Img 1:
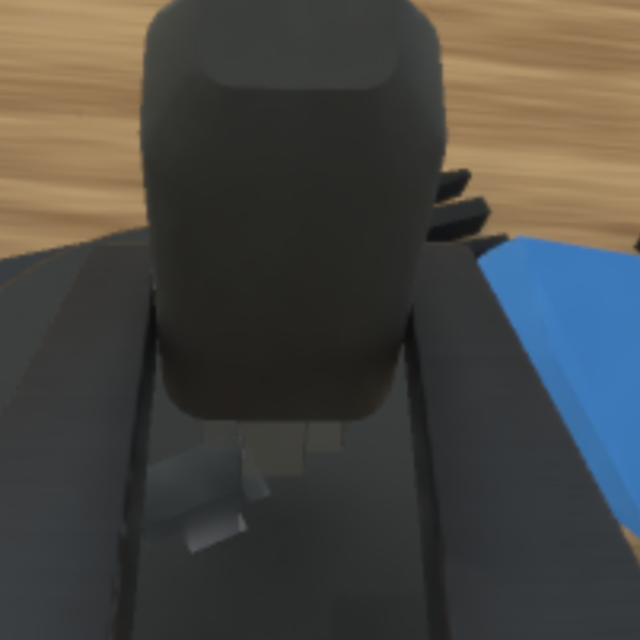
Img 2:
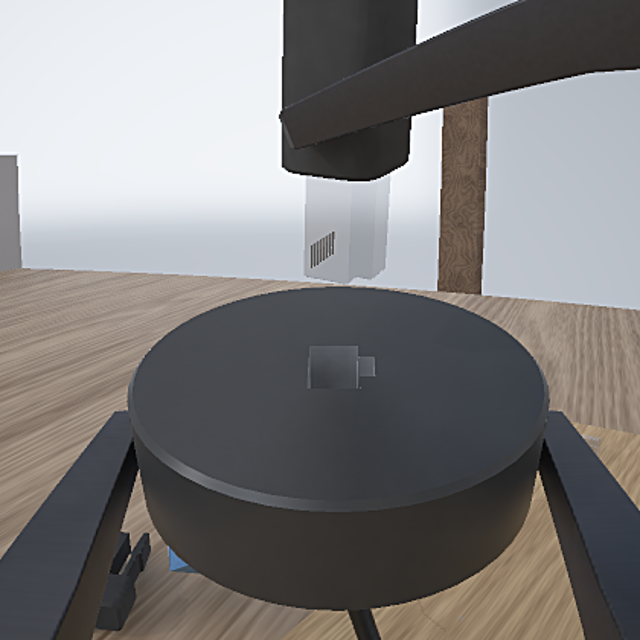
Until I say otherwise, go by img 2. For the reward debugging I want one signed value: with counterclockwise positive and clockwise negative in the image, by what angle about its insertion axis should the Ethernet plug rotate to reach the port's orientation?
25°
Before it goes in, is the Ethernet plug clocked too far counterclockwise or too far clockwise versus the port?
clockwise
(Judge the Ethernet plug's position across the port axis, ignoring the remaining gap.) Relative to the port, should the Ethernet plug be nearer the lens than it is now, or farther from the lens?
Nearer
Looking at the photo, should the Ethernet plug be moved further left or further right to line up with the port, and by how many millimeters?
Further left, 1 mm
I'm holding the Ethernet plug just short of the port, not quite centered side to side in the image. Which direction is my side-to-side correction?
Leftward.
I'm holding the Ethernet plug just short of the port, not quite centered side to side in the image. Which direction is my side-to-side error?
Rightward.
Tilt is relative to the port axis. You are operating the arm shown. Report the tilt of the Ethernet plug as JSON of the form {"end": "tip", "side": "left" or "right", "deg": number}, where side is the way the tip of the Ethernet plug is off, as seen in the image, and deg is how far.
{"end": "tip", "side": "left", "deg": 2}
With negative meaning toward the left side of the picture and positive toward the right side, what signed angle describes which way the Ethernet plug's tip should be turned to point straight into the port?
+2°
